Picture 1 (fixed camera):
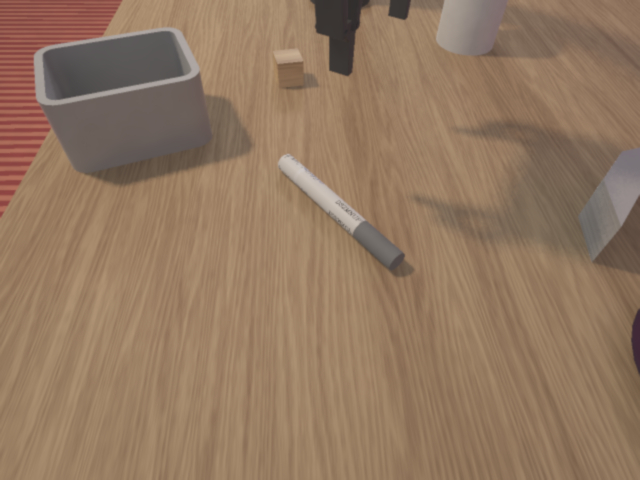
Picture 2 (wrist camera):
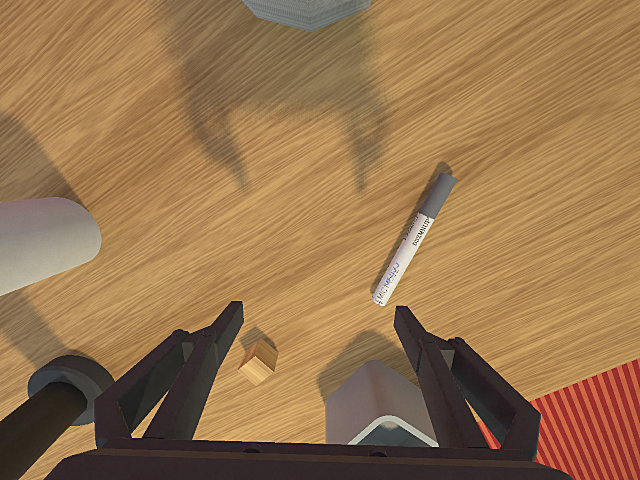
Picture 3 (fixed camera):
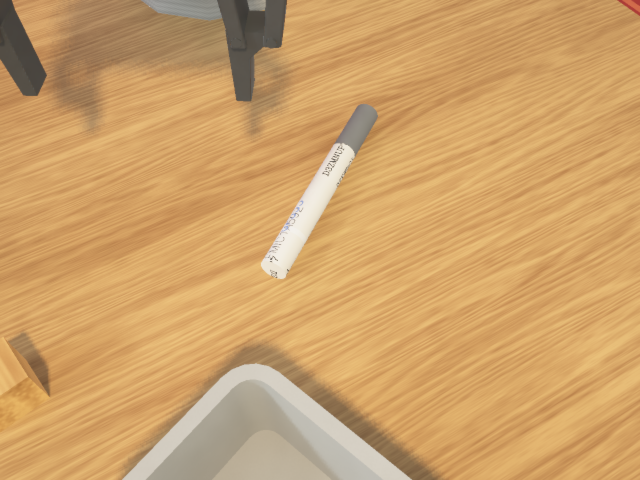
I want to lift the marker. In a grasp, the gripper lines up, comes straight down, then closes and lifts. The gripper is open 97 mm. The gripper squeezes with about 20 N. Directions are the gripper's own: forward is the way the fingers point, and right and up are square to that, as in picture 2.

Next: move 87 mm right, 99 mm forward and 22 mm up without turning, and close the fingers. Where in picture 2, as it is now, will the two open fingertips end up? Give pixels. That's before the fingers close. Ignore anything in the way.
(359, 239) and (456, 242)

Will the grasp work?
Yes.
